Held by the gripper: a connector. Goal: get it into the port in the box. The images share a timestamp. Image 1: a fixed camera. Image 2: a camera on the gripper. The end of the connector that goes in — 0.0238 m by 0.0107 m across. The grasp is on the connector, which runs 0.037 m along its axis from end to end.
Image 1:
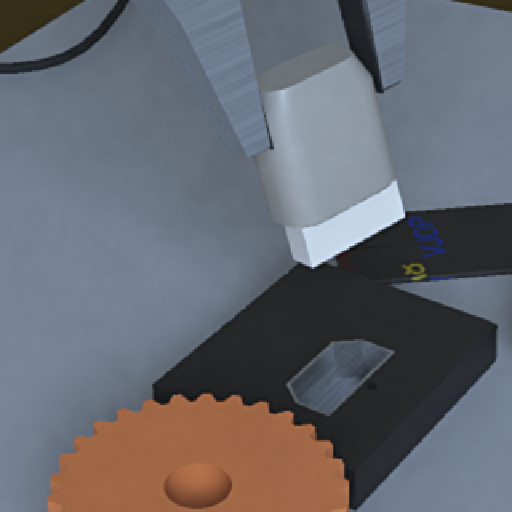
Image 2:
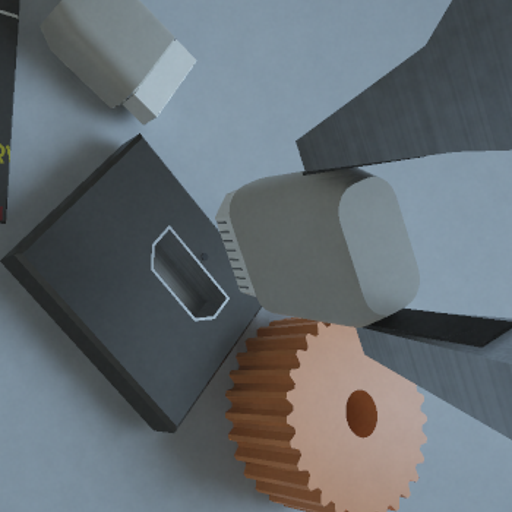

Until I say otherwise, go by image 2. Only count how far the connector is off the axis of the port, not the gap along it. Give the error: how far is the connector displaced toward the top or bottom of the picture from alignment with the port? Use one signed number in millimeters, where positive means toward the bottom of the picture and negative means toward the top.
-4.0 mm
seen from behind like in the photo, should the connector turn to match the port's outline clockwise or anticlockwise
anticlockwise
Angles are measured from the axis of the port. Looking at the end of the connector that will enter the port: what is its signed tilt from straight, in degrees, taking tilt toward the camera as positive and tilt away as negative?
-10°
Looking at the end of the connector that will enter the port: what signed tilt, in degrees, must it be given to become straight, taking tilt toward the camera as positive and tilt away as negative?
10°
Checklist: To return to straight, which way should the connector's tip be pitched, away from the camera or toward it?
The tip should be pitched 10° toward the camera.
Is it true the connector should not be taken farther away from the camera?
No
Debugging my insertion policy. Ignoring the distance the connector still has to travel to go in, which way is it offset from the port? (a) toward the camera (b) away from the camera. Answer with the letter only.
a
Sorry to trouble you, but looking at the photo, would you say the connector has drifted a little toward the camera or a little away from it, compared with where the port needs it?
toward
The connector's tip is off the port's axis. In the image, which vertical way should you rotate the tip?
Down
